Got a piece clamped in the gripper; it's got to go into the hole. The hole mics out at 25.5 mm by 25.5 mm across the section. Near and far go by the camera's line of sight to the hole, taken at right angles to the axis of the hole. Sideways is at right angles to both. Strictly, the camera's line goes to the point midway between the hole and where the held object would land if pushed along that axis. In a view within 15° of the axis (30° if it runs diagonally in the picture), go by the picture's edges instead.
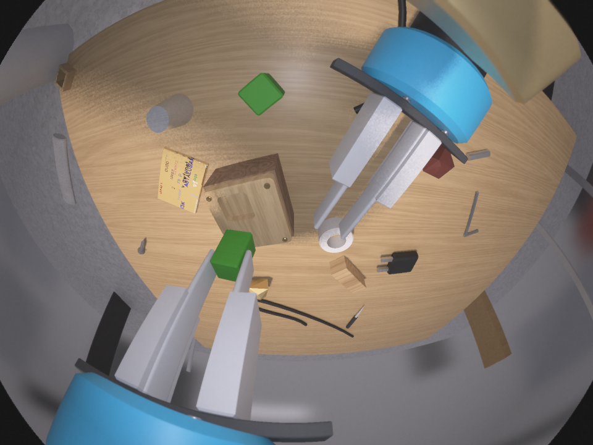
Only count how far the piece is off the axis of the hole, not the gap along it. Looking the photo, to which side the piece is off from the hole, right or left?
Right
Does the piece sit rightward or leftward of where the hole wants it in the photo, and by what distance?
Rightward, 11.6 mm
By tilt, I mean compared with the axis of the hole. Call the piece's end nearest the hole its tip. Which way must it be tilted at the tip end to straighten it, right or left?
left
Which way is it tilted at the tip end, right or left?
right
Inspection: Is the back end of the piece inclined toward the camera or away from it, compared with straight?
The back end is inclined 7° away from the camera.
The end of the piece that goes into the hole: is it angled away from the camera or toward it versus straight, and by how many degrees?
Toward the camera, 7°
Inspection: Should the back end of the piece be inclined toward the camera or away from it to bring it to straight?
The back end should be inclined 7° toward the camera.
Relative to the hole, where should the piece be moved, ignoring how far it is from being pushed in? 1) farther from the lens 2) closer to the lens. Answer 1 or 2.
2
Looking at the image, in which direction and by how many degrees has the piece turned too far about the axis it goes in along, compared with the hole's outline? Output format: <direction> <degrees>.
clockwise 12
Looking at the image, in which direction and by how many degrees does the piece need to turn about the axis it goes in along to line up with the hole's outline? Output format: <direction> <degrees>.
counterclockwise 12
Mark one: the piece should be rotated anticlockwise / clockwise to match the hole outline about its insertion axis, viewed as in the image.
anticlockwise
